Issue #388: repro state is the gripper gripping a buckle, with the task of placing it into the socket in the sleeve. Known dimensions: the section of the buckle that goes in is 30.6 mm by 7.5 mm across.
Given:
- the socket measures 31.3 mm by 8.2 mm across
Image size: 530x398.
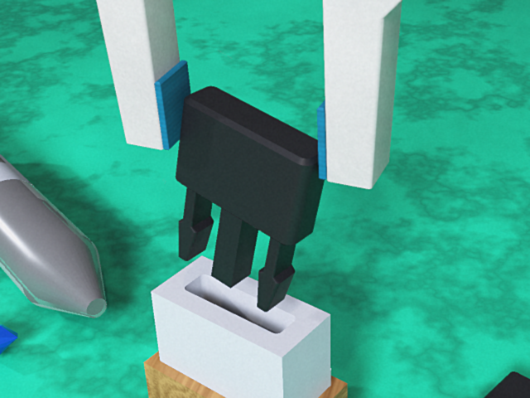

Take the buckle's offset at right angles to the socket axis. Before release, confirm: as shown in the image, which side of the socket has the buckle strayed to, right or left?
Left

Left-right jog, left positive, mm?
-2 mm

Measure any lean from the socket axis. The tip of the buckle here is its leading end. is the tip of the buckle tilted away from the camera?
yes

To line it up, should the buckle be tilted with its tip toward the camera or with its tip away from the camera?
Tilt it 4° with its tip toward the camera.

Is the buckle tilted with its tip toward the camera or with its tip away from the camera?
It's tilted 4° with its tip away from the camera.

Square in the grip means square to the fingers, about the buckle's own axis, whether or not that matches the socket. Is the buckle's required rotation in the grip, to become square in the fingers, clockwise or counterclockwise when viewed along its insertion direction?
Counterclockwise

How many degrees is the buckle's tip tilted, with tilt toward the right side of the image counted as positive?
-11°

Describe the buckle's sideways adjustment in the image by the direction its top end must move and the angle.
Left, 11°

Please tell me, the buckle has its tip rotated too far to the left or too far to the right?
Too far to the left.

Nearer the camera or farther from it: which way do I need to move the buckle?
Farther from it.

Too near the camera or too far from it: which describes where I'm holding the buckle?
Too near the camera.

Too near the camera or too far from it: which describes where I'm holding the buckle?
Too near the camera.
